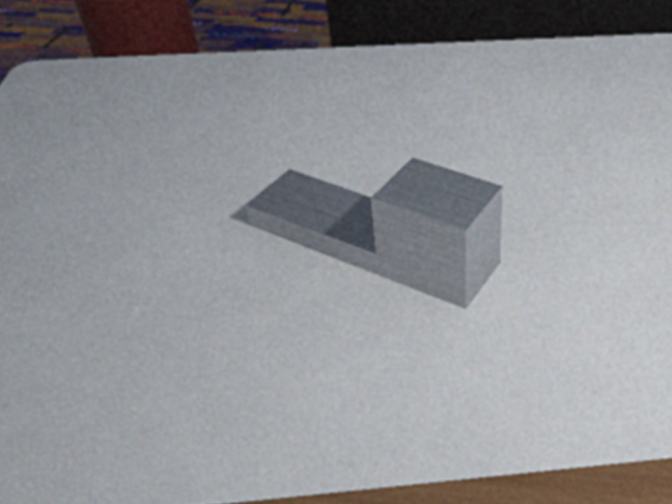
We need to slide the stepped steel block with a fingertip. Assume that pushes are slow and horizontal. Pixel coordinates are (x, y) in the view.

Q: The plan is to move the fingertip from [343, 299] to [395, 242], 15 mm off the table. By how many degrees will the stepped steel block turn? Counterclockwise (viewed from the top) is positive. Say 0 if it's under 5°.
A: 0
